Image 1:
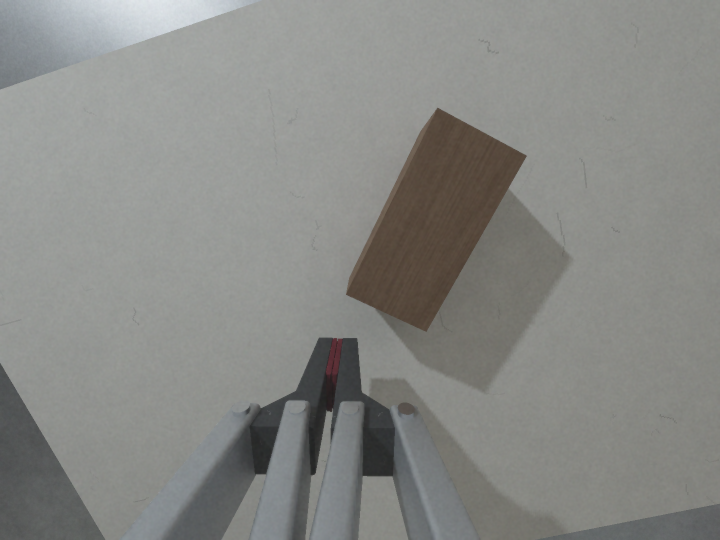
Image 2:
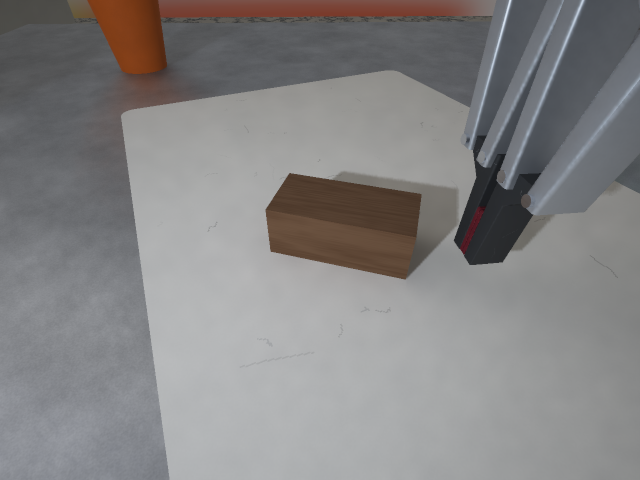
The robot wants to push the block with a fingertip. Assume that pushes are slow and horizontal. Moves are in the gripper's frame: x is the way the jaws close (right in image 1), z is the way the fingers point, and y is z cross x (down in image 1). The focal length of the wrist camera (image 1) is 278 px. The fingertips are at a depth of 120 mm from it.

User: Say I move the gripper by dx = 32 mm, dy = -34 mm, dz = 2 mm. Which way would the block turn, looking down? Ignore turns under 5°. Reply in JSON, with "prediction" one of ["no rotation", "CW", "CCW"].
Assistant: {"prediction": "CCW"}

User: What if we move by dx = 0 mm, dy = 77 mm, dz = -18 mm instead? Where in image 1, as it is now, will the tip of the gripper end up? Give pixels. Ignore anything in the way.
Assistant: (336, 533)

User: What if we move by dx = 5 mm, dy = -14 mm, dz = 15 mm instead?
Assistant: (350, 310)

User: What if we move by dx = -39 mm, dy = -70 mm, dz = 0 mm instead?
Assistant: (229, 184)
